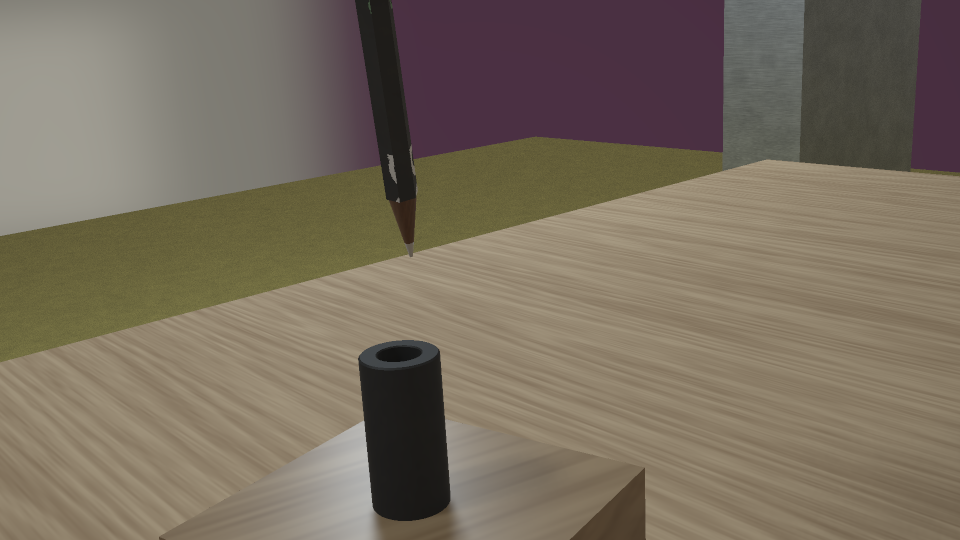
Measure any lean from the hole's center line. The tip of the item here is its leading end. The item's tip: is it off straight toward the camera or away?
Away, by 15°.
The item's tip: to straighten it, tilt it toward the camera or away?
Toward, by 15°.
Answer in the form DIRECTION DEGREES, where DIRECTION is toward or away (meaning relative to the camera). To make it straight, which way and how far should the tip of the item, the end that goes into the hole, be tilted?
toward 15
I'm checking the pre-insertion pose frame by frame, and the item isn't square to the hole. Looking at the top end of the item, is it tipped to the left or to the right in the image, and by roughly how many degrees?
To the left, about 4°
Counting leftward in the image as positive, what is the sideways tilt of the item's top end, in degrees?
4°
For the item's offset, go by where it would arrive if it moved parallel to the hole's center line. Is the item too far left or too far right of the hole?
right
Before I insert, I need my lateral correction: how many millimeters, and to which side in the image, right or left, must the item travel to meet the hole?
4.7 mm, left
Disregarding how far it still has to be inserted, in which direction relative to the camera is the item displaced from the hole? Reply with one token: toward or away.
away
